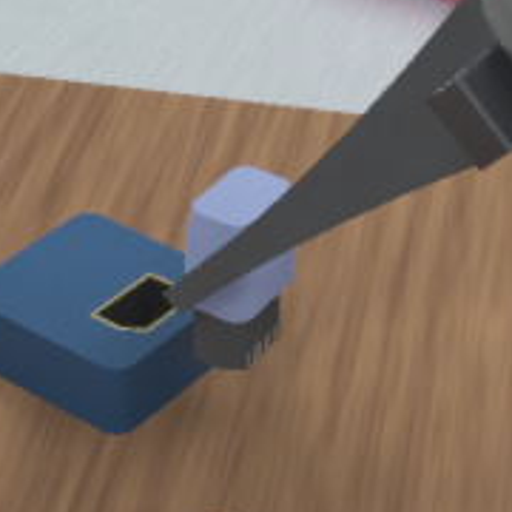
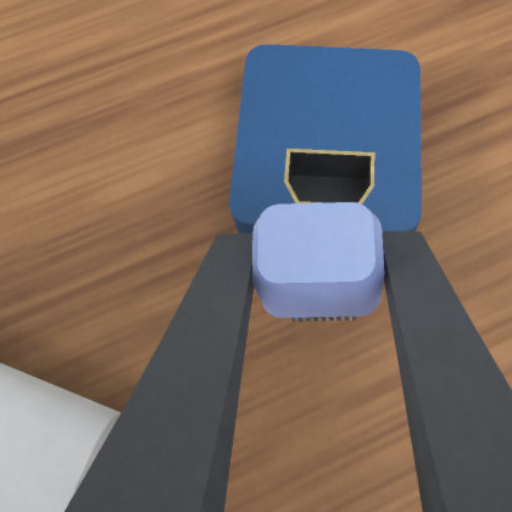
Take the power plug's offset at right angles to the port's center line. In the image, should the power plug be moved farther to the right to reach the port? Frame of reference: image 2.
Yes
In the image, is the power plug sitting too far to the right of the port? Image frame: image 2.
No
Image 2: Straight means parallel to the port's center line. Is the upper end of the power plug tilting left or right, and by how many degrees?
Left, 2 degrees
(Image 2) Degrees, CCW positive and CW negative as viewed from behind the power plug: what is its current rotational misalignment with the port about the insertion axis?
4°
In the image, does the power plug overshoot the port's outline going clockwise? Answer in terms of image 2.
No.
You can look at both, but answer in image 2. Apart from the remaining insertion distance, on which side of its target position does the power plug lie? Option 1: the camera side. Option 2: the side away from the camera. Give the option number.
1
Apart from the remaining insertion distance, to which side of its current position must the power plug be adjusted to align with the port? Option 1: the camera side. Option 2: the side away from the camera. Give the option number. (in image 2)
2
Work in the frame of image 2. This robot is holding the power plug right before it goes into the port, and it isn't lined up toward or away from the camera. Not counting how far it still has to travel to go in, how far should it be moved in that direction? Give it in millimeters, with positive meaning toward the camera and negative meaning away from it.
-23.4 mm
